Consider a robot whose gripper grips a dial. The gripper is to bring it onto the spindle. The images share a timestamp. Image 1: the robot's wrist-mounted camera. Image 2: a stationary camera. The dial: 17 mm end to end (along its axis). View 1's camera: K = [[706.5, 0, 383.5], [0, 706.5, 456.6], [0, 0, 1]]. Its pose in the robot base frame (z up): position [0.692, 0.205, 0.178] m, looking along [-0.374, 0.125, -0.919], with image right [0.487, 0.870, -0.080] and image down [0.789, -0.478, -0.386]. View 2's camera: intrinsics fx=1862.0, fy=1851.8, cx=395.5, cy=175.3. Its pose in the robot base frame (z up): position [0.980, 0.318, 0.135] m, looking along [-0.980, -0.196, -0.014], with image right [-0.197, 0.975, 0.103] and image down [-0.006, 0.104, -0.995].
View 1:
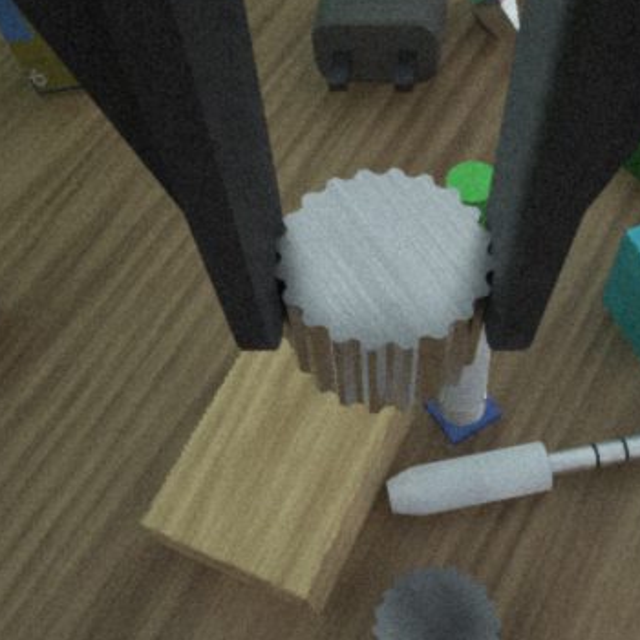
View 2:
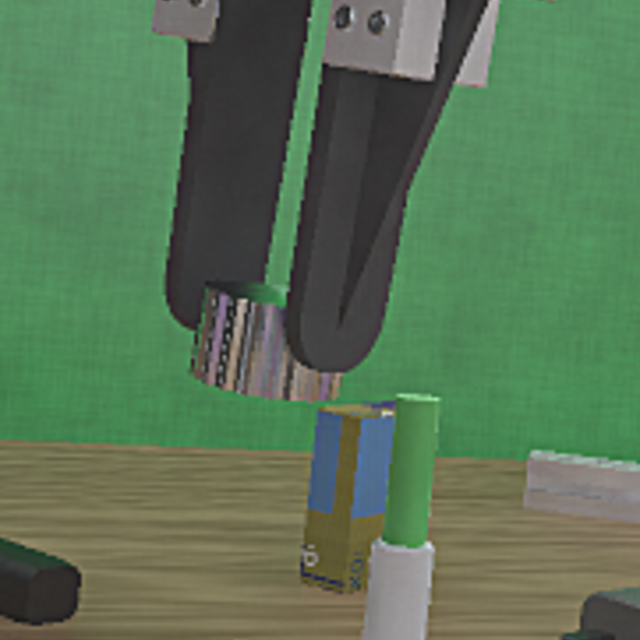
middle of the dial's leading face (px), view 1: (384, 327)
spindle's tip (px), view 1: (472, 181)
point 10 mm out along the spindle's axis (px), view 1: (474, 133)
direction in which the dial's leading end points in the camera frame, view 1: [0.00, 0.39, 0.92]
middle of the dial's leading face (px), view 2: (264, 383)
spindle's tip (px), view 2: (419, 397)
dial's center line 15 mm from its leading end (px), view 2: (276, 306)
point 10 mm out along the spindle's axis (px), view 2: (424, 347)
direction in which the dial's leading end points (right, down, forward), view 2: [-0.16, 0.98, 0.07]
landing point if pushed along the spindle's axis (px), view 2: (263, 390)
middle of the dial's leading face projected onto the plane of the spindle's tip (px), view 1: (385, 332)
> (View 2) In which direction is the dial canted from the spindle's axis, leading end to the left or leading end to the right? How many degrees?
left, 3°
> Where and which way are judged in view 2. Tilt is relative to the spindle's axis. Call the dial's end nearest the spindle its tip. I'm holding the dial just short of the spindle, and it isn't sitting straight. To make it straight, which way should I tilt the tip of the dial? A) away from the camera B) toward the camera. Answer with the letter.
B
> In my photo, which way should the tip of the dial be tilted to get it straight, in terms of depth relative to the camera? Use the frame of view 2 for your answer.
Toward the camera
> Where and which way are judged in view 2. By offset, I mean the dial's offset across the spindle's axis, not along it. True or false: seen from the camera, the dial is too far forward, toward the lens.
True
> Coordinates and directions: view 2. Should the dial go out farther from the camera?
Yes
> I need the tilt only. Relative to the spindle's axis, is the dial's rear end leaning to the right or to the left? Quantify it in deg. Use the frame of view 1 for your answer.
right, 5°
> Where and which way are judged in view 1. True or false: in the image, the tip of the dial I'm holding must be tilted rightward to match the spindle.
True
